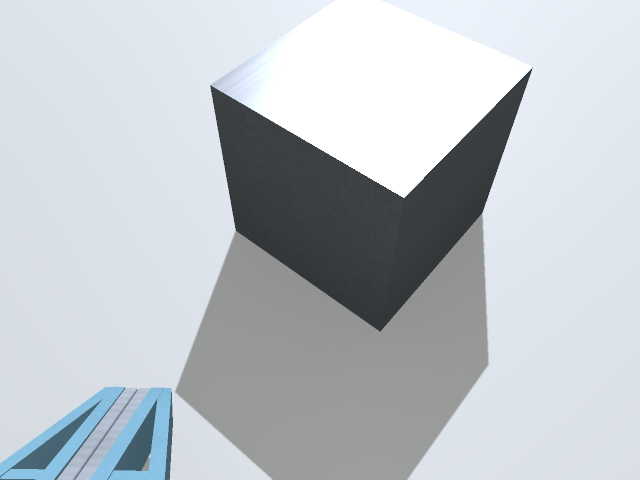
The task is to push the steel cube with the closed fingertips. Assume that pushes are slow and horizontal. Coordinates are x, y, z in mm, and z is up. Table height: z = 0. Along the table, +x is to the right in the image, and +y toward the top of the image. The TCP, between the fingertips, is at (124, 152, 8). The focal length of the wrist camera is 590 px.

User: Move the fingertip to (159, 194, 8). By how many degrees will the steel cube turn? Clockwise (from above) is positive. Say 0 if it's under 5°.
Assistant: 0

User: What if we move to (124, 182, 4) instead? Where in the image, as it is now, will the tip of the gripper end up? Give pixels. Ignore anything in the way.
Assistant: (167, 287)
